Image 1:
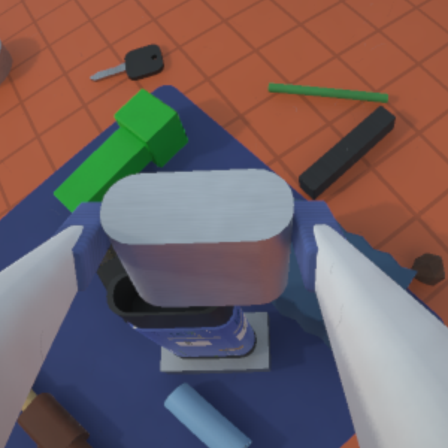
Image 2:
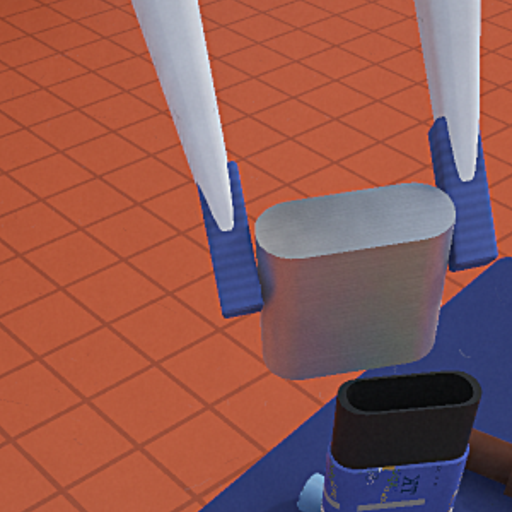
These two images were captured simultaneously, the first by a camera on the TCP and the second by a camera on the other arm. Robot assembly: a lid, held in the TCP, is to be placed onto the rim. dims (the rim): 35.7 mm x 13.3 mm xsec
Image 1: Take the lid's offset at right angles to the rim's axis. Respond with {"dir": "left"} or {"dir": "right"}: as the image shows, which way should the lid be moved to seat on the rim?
{"dir": "left"}
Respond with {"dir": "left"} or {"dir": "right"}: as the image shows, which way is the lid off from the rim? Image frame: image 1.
{"dir": "right"}
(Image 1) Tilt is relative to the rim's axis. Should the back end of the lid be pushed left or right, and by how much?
Left, 4.9°
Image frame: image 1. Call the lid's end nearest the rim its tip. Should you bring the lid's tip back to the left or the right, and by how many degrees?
The right, 4.9°
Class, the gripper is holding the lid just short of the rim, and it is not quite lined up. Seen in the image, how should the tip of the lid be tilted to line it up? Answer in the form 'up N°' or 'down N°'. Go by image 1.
up 7.1°
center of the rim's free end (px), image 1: (163, 292)
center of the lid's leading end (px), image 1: (211, 275)
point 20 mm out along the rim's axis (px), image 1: (142, 271)
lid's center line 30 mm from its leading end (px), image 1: (197, 215)
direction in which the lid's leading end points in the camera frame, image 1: [0.05, 0.58, 0.81]
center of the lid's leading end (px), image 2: (348, 344)
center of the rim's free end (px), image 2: (409, 392)
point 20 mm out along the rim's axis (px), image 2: (423, 323)
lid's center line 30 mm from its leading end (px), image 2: (353, 235)
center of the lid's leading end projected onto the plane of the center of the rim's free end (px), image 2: (341, 397)
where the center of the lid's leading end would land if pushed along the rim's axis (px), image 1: (221, 291)
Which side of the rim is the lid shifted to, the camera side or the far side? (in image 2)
The camera side, 5.2 mm.
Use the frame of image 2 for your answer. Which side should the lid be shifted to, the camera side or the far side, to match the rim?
The far side, 5.2 mm.
